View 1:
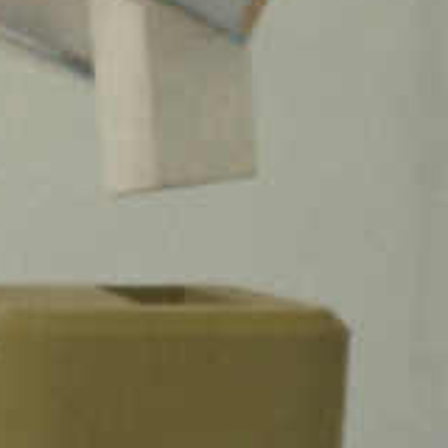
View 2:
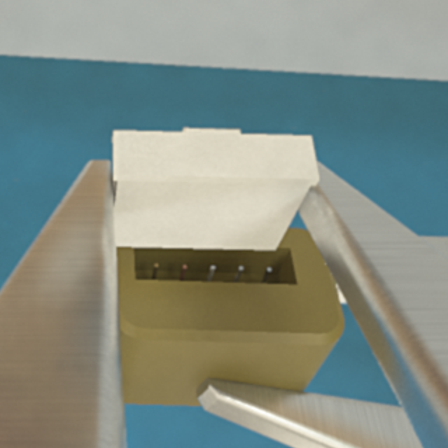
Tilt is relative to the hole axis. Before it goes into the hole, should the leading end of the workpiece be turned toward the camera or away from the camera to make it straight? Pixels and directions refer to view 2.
toward
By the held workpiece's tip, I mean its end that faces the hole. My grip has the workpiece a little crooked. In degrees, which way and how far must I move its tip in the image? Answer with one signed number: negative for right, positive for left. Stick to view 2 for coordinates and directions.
-2°
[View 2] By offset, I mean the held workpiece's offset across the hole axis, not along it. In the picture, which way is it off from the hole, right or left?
left
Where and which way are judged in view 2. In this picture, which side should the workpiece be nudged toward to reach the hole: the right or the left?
It should be nudged toward the right.
